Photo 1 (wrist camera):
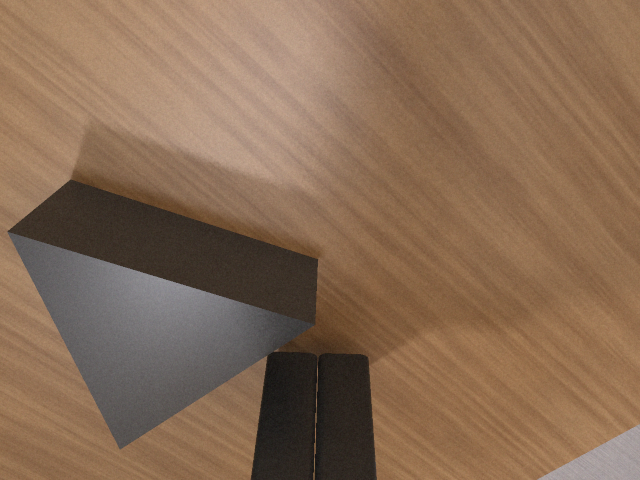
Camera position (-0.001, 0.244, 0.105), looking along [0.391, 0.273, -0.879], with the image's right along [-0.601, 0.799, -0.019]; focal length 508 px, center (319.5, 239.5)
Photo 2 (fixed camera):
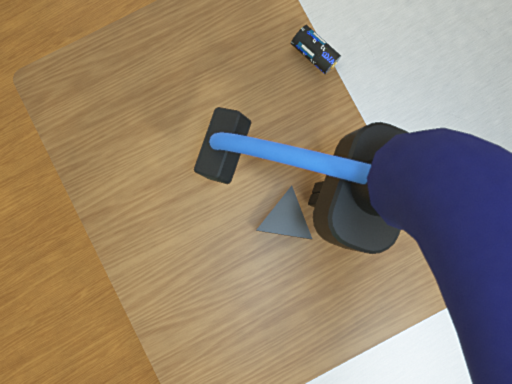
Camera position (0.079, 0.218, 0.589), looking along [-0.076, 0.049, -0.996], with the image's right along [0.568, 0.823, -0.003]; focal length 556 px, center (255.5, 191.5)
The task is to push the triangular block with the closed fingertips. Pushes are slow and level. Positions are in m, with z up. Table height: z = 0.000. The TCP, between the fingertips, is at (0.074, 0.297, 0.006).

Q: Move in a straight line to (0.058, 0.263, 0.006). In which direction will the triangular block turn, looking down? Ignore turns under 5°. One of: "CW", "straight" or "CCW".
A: CCW

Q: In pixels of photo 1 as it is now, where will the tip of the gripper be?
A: (241, 257)

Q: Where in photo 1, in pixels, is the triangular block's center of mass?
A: (167, 308)
